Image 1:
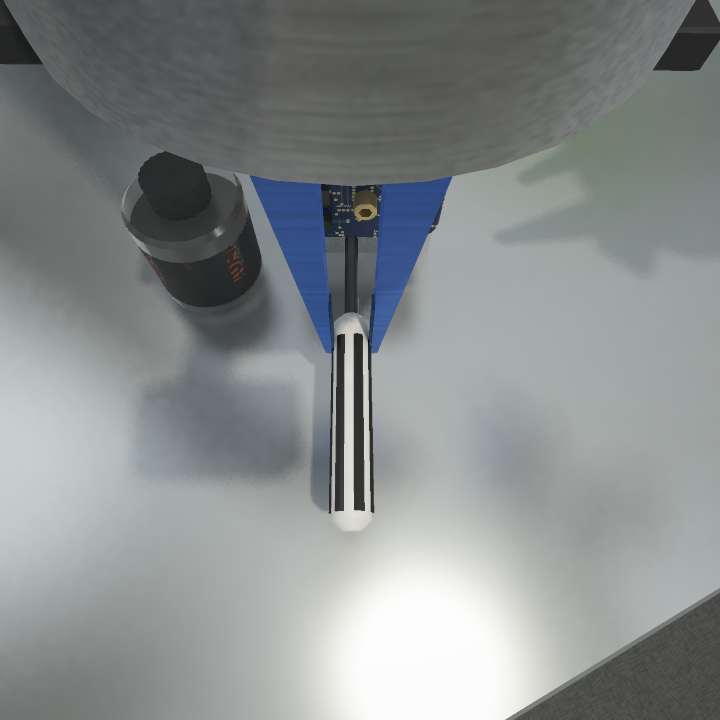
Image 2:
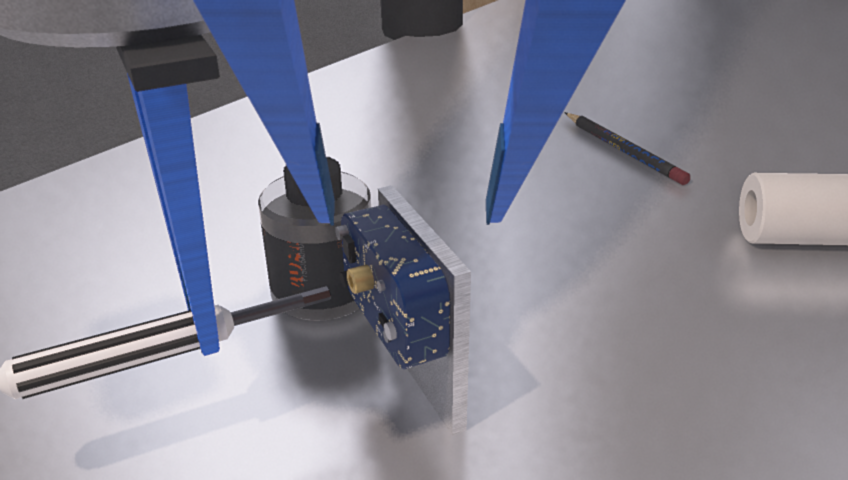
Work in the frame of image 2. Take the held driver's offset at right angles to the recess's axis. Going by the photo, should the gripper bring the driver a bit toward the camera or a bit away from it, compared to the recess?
A bit toward the camera, 8.1 mm.

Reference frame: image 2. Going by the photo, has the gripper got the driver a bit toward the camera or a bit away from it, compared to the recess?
A bit away from the camera, 8.1 mm.

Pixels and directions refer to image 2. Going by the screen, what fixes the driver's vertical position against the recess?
Bring it higher
